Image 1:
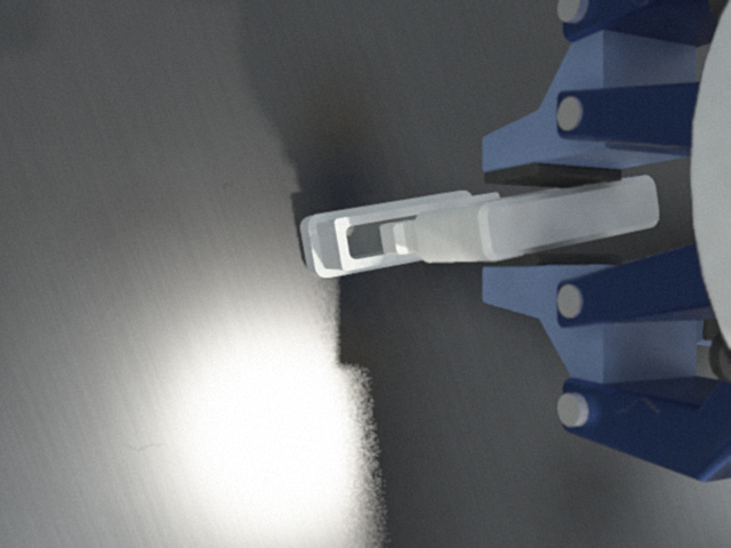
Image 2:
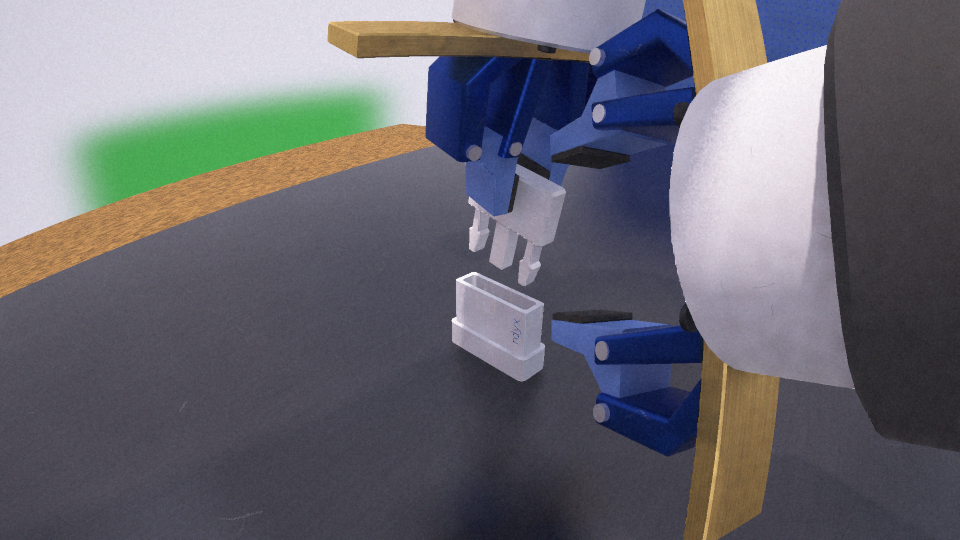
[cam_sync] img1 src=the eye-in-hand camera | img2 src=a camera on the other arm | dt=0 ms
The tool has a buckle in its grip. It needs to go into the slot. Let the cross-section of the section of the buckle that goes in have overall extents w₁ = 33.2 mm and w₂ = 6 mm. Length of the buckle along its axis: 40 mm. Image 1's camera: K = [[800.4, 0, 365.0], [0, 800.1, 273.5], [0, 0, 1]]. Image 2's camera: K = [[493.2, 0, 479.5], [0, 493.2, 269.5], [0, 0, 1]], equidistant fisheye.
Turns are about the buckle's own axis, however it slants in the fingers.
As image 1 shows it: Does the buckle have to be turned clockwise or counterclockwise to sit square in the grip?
Clockwise
